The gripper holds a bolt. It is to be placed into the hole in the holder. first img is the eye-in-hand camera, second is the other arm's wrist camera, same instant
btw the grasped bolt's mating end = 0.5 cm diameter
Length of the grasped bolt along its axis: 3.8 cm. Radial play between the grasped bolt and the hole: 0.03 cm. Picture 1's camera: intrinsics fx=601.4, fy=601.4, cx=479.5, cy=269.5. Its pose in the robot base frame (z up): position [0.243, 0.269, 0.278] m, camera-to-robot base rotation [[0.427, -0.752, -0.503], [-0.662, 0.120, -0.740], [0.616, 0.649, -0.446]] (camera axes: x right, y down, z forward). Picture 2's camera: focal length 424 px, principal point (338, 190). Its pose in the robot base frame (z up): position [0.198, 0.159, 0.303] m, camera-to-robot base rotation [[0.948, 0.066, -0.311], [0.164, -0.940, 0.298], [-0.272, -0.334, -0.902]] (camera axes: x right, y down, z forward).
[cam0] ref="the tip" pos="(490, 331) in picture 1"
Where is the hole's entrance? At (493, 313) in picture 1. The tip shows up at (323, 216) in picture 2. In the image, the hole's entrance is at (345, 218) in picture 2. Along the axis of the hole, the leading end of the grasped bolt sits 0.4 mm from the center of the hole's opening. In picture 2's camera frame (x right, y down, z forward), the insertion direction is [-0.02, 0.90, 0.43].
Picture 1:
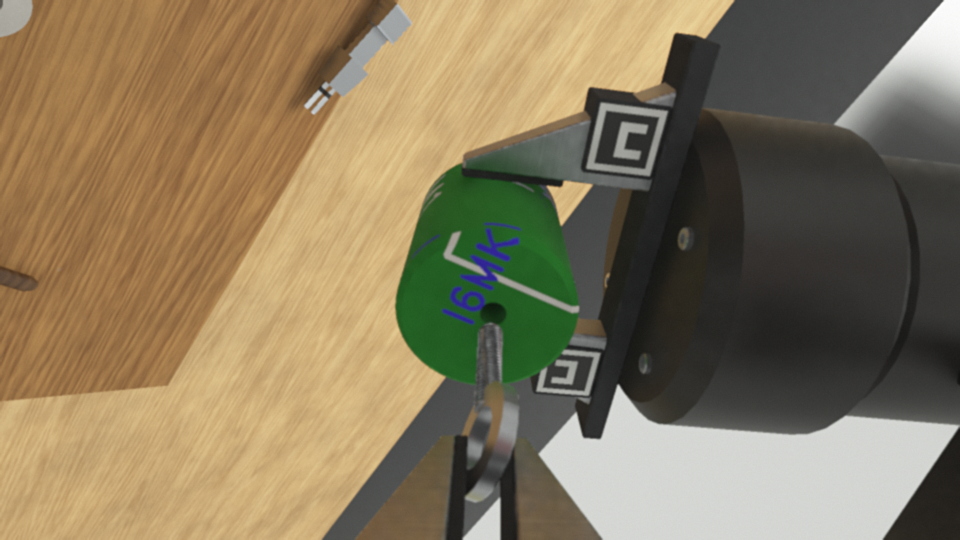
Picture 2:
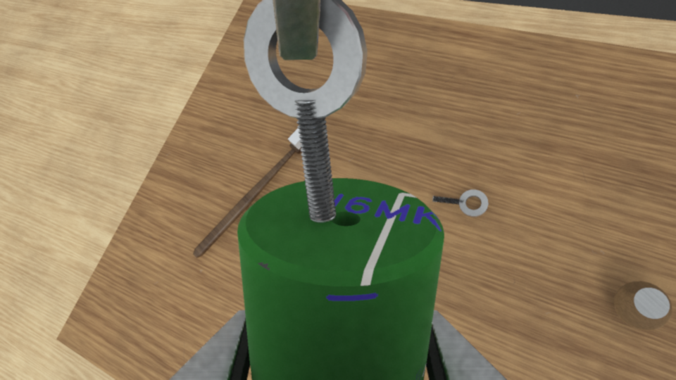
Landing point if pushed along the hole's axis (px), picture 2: (323, 218)

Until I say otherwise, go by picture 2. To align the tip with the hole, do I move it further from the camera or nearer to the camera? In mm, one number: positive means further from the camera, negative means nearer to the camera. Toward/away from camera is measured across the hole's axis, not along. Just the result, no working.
+0.1
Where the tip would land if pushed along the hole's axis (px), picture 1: (490, 330)
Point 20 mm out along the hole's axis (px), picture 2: (348, 111)

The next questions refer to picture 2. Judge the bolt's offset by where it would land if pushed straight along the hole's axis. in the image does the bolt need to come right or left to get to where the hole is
right
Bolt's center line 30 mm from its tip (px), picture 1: (485, 447)

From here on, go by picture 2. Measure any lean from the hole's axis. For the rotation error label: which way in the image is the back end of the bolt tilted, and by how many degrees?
Left, 6.2°

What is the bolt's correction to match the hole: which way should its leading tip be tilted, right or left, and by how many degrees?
Left, 6.2 degrees

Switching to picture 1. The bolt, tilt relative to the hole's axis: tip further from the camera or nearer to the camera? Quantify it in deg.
Nearer, 6.1°

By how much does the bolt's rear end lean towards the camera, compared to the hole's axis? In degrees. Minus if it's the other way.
-6.1

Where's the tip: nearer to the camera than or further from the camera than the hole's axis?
Further

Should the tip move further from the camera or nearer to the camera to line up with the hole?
Nearer
